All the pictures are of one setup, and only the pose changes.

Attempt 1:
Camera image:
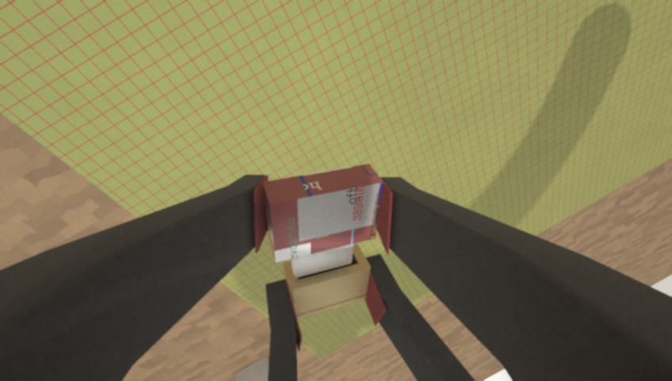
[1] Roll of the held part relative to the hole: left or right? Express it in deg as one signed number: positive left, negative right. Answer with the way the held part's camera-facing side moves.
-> 1
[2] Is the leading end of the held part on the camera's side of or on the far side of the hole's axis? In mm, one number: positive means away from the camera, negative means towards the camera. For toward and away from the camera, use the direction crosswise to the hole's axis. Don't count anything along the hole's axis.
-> -2.7
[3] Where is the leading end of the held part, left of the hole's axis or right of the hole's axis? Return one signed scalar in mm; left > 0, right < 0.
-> 2.0
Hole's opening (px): (326, 265)

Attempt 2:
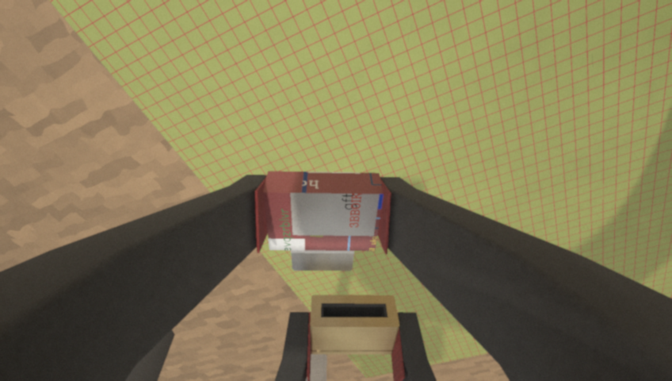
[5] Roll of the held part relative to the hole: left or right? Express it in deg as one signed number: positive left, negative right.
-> 0
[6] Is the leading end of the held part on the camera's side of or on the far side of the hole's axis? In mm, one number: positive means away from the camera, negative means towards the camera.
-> 13.3
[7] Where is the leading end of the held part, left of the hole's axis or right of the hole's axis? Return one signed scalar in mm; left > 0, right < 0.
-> 15.2
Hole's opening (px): (354, 310)

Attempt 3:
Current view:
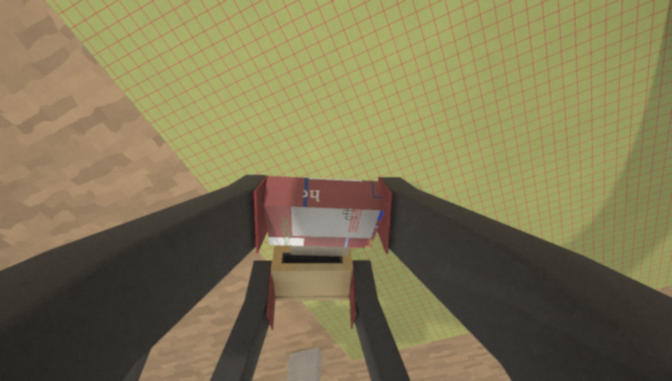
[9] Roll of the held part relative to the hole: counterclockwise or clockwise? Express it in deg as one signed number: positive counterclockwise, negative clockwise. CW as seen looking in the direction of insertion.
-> -1
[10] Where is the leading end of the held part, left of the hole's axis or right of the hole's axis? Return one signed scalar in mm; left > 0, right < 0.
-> -3.3
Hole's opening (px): (312, 257)

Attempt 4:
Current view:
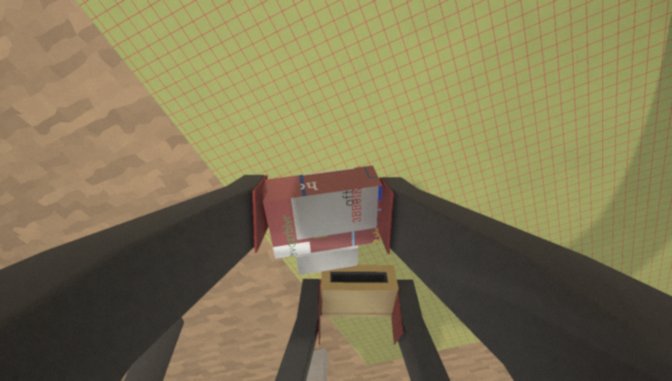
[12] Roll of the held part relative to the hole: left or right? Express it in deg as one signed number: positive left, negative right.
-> -9
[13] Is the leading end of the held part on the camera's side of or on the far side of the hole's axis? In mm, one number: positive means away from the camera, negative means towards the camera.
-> -10.3
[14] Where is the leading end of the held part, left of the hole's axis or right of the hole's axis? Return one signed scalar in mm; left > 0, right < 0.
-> 15.1
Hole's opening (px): (358, 277)

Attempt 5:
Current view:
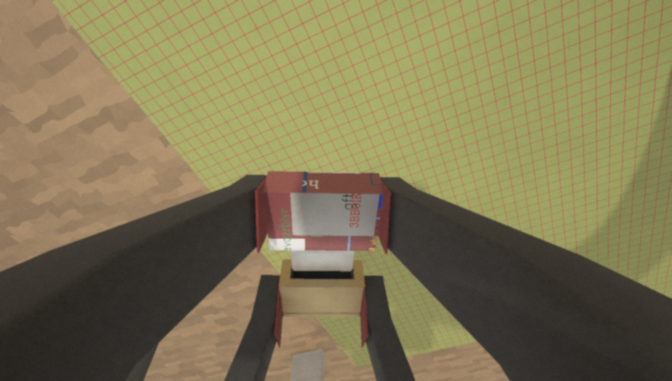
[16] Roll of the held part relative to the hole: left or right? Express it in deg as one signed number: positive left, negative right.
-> 0
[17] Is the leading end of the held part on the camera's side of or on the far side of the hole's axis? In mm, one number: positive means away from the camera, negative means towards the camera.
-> 0.0
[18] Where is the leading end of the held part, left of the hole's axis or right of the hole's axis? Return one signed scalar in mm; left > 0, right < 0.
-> 0.0
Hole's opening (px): (322, 273)
